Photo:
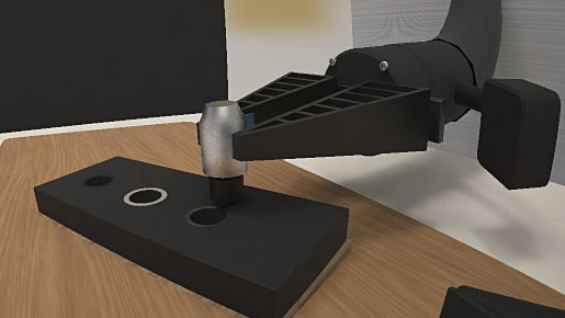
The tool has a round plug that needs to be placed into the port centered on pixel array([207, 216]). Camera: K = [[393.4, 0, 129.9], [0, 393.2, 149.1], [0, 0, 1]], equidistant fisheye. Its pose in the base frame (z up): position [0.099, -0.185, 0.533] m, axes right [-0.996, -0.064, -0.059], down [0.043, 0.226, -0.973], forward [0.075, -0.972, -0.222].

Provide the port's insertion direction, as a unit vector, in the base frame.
[-0.07, -0.07, -1.00]
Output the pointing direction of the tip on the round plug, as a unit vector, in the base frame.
[-0.07, -0.07, -1.00]
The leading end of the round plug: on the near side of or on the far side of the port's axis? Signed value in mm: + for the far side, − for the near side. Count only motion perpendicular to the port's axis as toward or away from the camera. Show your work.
Tip at x=227, y=200, port at x=207, y=216
Gap along the axis ≈ 1.8 mm
Pushed straight in, it lands at x=227, y=204
Its miss has a component of 10.9 px to the far side
Scale that way ≈ 1.07 px/mm
Offset = 10.9 / 1.07 = 10.2 mm
Answer: 10.2
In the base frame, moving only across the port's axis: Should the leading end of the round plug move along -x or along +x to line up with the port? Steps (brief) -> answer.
Move right ≈ -8.2 mm, along [-0.99, 0.13, 0.06]
Move to the far side ≈ -10.2 mm, along [-0.12, -0.99, 0.07]
x: -8.2 × -0.99 + -10.2 × -0.12 = 9.3 mm
Answer: +x
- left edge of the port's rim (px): x=189, y=217
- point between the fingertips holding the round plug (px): x=217, y=140
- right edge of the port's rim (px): x=226, y=215
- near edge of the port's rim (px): x=207, y=224
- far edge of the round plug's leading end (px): x=226, y=195
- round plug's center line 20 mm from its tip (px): x=224, y=155
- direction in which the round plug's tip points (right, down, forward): [0.13, 0.95, 0.28]
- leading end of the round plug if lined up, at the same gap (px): x=207, y=212
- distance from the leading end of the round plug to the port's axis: 13.0 mm
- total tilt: 0 degrees
